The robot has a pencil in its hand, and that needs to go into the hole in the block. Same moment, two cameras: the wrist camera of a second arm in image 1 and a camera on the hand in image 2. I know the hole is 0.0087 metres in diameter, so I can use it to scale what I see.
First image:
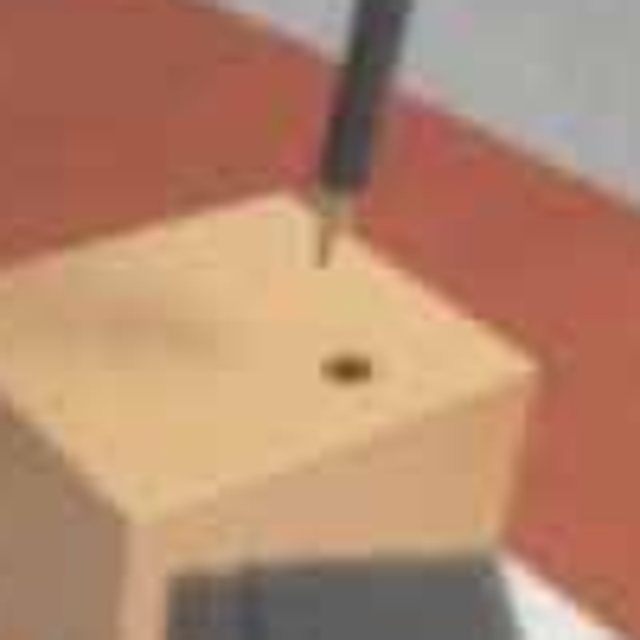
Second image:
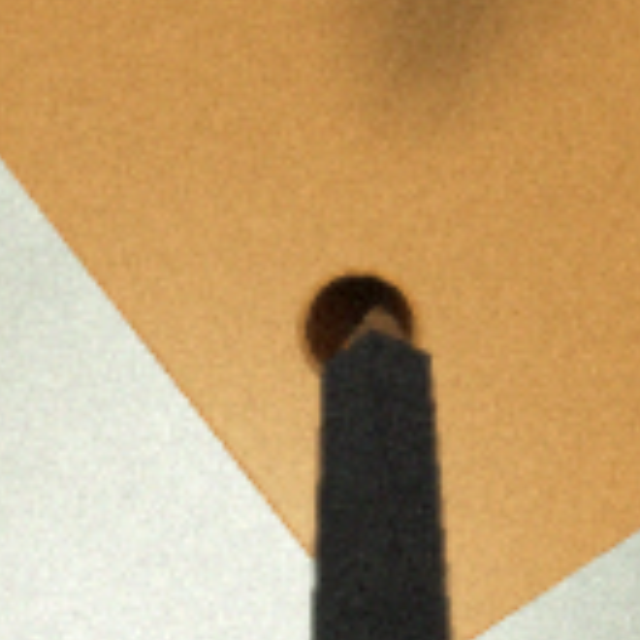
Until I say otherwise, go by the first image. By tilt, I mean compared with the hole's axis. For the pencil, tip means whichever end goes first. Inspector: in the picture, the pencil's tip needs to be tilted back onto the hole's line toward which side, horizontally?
Right

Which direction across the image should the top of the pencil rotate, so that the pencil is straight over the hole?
Left

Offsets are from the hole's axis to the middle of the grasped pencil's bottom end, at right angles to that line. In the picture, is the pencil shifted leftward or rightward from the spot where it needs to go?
It's shifted leftward.

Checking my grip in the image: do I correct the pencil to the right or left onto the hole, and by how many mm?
Right, 5.7 mm

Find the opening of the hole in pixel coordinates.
(345,366)

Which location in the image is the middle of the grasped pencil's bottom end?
(320,267)

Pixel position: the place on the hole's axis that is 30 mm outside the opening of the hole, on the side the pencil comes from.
(370,188)

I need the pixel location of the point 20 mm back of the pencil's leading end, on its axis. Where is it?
(350,146)

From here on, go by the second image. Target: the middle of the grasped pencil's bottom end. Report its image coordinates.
(378,311)

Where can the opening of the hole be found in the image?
(360,331)

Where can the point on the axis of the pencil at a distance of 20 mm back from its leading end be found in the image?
(380,425)

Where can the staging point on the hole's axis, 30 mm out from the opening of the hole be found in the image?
(367,450)

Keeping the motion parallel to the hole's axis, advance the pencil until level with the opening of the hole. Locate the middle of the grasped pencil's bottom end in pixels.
(373,258)

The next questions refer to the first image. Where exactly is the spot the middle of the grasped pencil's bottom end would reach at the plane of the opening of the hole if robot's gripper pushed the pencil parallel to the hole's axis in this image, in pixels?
(307,360)
